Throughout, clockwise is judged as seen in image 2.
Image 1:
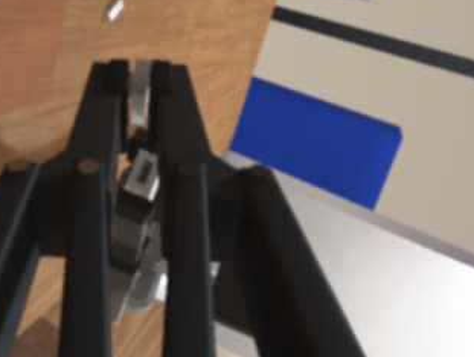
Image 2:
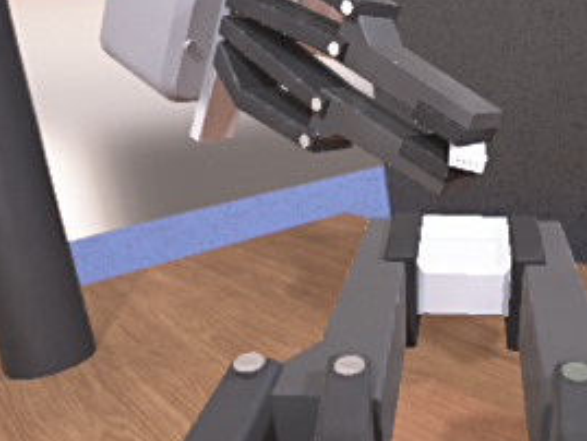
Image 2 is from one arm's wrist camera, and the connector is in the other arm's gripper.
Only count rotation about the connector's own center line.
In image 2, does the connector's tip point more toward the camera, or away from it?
Toward
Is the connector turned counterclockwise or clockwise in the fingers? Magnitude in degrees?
7 degrees counterclockwise
